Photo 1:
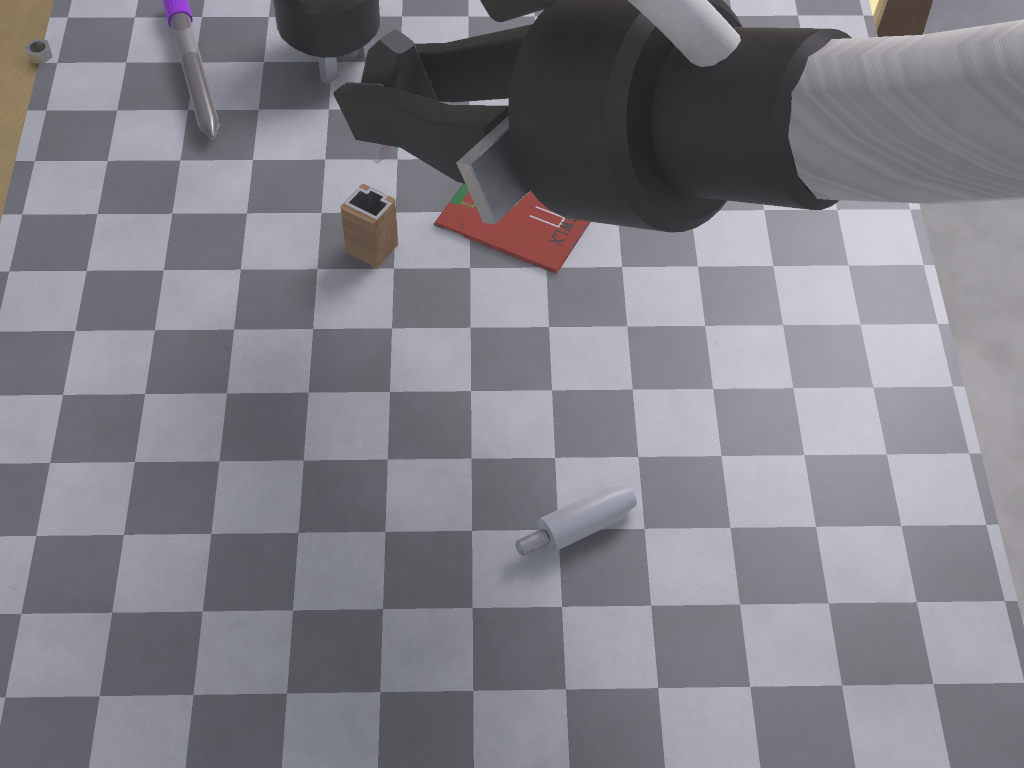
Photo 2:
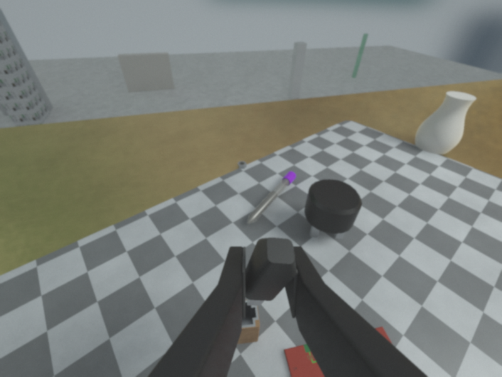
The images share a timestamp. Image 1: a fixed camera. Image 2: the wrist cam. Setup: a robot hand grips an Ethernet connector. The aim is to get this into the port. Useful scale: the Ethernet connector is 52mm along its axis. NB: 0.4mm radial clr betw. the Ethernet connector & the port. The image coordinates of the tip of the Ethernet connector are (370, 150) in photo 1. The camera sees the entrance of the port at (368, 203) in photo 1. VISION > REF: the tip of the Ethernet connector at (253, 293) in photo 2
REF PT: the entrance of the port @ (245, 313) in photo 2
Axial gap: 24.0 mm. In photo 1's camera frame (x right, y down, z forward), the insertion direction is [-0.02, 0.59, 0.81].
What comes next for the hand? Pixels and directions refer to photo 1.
Swing the Ethernet connector's top 13° left, pivoting on its tip. Twist it 6° counterclockwise, as seen from its top. Move the Ethernet connector 2.6 mm left and 2.9 mm towards the camera. Then slide it straight in.
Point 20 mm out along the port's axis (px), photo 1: (364, 165)
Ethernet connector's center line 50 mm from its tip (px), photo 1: (396, 45)
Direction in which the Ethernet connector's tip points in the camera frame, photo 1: [-0.25, 0.58, 0.78]
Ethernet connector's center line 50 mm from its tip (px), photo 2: (279, 252)
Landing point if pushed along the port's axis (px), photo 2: (252, 313)
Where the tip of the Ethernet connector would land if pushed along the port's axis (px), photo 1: (374, 197)
